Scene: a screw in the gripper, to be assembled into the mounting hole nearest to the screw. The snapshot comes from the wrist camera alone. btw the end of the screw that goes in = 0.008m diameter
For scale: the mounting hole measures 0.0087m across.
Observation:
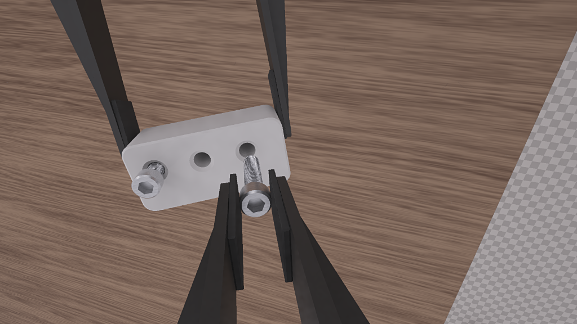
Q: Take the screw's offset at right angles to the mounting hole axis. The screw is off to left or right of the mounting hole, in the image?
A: Right

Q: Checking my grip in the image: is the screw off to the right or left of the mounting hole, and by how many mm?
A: Right, 1.4 mm

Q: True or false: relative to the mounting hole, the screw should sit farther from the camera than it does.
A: False
